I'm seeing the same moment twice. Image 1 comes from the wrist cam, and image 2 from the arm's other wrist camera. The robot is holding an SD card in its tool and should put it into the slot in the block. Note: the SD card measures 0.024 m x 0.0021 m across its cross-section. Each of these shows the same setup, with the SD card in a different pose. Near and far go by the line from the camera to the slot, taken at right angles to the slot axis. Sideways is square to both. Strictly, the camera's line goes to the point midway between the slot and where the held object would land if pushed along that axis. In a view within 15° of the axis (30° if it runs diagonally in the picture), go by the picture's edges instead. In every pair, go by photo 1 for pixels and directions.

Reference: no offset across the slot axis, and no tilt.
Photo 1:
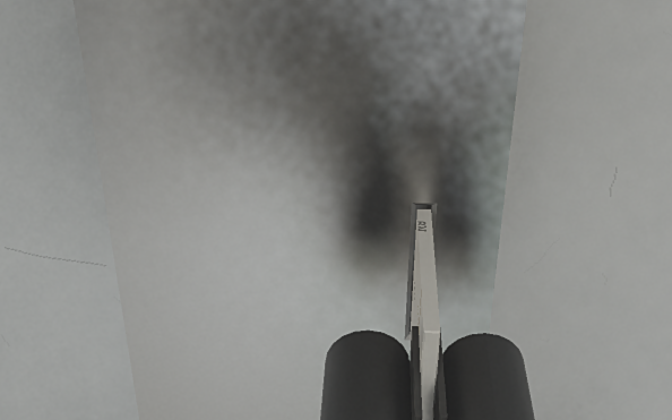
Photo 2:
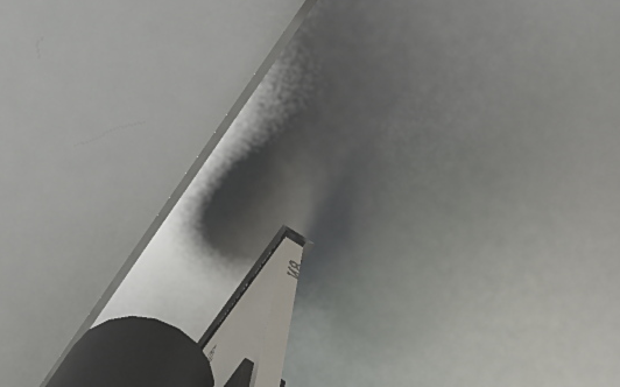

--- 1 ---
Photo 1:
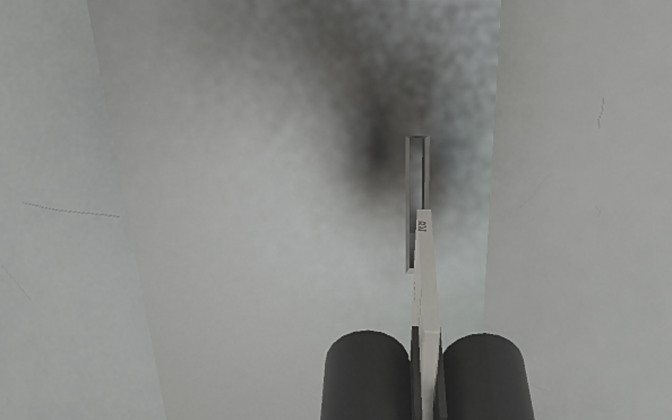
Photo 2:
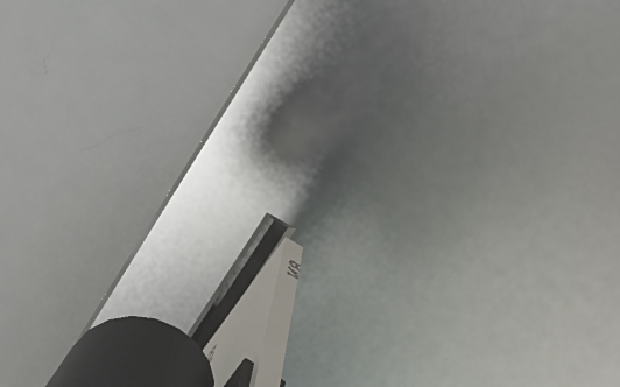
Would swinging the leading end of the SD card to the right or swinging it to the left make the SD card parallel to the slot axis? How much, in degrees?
0°

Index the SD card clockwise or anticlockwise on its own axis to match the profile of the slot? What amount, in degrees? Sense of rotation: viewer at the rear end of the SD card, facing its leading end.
Anticlockwise, 2°

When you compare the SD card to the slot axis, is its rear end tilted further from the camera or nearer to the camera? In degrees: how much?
0°

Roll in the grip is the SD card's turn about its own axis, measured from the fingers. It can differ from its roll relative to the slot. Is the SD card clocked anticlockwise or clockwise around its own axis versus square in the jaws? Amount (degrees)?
0°

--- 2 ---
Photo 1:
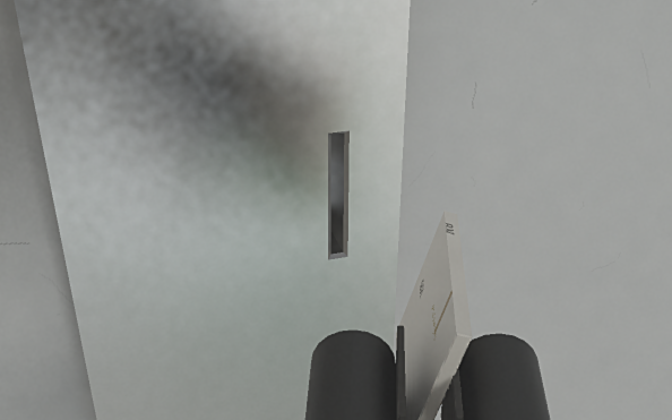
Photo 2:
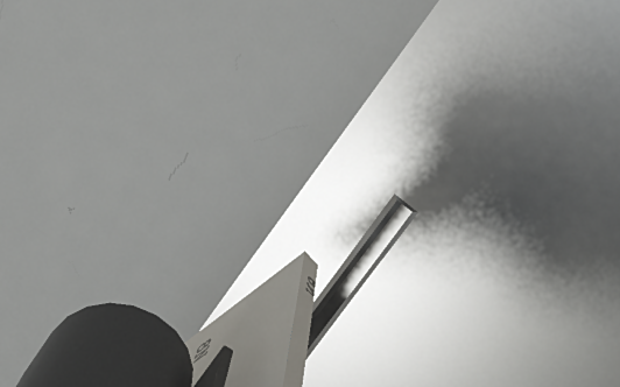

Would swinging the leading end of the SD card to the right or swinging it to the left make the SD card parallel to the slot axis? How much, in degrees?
Left, 16°

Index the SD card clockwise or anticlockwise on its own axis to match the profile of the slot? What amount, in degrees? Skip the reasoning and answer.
Anticlockwise, 16°

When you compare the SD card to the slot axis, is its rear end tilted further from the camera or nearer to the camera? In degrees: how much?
Nearer, 10°

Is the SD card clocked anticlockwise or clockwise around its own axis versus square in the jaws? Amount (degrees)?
Clockwise, 16°

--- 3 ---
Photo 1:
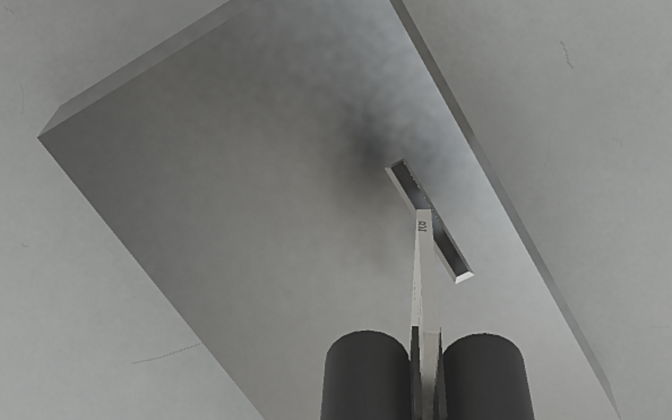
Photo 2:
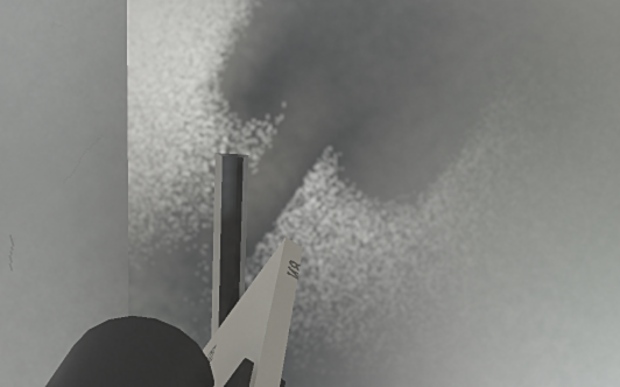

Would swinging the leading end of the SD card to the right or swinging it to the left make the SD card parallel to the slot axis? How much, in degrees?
0°

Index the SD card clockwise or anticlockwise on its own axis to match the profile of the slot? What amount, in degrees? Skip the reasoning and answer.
Anticlockwise, 31°

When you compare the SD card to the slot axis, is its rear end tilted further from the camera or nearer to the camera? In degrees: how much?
Further, 1°

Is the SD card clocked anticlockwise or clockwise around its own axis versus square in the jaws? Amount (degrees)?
0°
